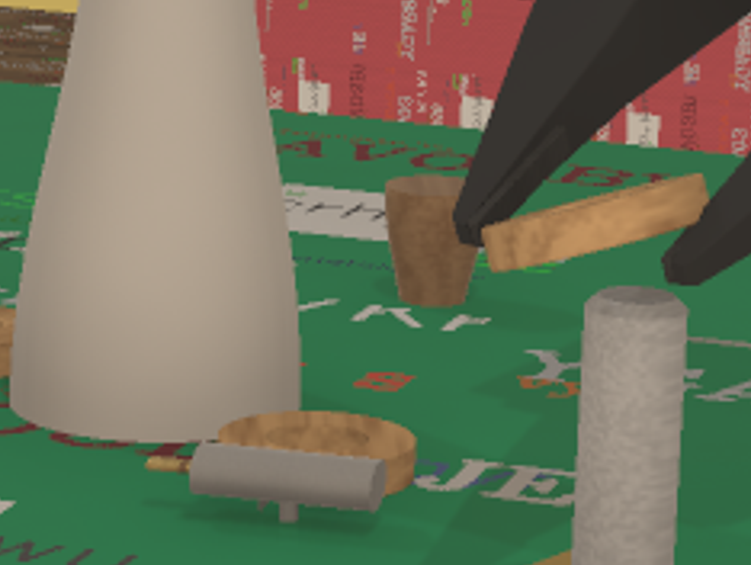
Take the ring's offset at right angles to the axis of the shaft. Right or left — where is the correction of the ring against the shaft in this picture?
Right

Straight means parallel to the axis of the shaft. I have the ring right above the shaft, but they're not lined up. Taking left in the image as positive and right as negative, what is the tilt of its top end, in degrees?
17.0°

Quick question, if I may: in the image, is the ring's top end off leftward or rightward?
It is off 17.0° leftward.

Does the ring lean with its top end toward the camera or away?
away

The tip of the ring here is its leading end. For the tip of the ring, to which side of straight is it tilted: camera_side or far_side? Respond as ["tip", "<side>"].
["tip", "camera_side"]

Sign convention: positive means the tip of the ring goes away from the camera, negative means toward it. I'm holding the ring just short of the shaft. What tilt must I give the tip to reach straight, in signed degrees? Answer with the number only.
9.5
